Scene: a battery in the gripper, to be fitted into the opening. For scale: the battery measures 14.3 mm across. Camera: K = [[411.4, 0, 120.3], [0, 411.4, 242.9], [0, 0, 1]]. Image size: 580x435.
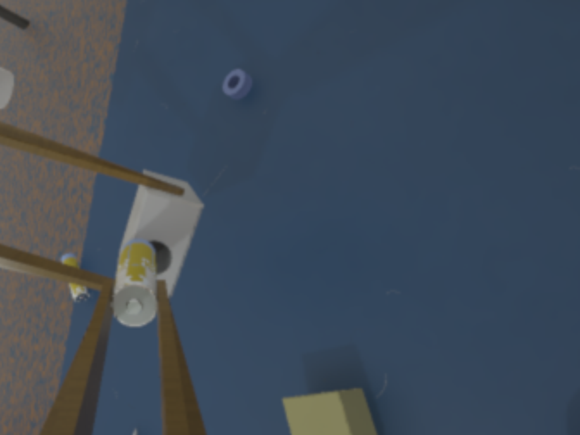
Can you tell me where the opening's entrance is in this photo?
(154, 258)
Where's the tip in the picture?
(138, 254)
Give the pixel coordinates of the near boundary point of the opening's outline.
(153, 241)
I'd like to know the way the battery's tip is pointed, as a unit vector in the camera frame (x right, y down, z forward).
[0.06, -0.28, 0.96]
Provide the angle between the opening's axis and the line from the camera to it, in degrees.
20°
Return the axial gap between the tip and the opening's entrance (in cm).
0.22 cm
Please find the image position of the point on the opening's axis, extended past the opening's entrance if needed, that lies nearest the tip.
(154, 260)
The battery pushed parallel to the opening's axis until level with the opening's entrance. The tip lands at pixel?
(138, 253)
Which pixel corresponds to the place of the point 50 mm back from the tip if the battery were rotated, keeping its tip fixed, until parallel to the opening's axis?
(138, 308)
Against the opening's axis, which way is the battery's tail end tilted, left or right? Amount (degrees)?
left, 1°
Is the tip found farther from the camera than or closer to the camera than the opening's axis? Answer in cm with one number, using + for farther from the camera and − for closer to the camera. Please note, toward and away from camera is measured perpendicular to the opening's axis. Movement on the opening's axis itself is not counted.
-0.29
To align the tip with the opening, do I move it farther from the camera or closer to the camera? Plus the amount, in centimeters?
farther, 0.29 cm
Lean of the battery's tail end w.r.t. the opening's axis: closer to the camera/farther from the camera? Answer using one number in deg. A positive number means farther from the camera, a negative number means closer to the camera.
-1
